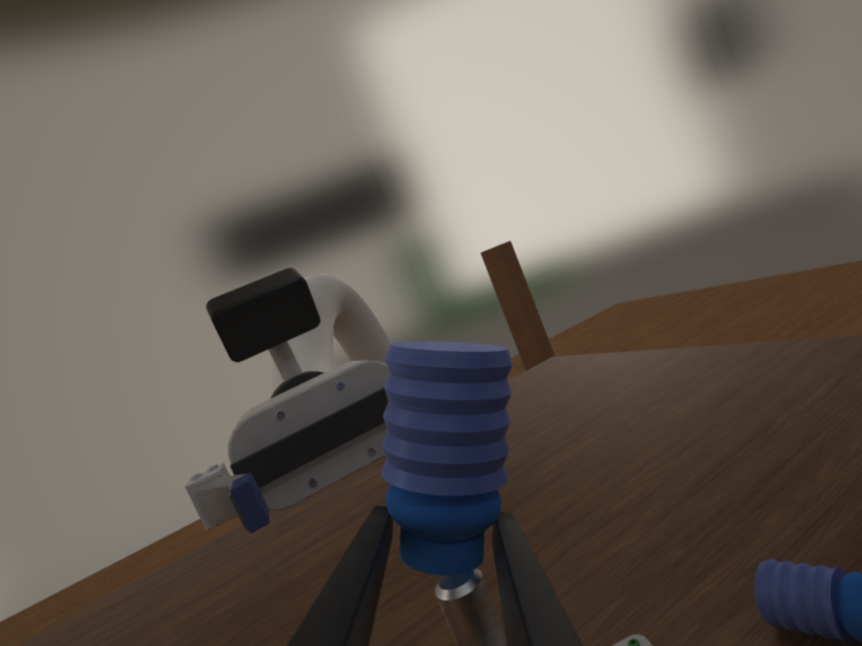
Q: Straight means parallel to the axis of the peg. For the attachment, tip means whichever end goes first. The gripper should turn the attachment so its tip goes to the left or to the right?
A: So the tip goes to the right.
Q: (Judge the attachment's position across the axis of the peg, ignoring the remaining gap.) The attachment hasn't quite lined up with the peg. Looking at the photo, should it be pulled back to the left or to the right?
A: It should be pulled back to the right.
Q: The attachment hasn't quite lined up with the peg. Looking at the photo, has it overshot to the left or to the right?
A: It has overshot to the left.
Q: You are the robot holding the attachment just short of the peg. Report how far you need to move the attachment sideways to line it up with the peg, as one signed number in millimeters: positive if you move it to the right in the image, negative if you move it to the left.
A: +1.6 mm
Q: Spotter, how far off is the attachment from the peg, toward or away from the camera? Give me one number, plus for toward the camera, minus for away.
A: -6.2 mm
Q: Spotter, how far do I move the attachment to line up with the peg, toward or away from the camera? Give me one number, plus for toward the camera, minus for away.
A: +6.2 mm
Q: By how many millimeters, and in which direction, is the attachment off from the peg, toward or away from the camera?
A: 6.2 mm away from the camera
